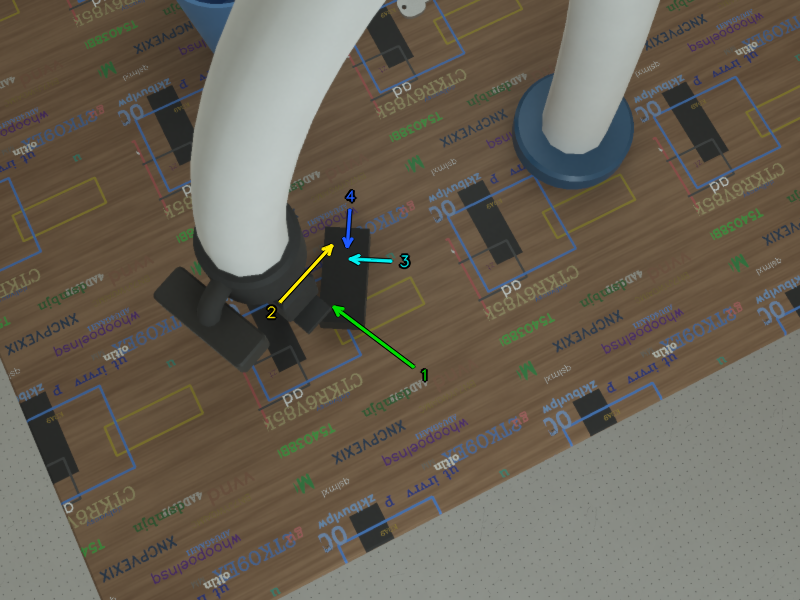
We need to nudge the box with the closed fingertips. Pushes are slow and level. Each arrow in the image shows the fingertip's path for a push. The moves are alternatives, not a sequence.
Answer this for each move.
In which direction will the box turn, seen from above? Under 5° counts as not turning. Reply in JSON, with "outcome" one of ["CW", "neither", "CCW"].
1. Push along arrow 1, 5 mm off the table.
{"outcome": "CW"}
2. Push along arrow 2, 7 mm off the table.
{"outcome": "CW"}
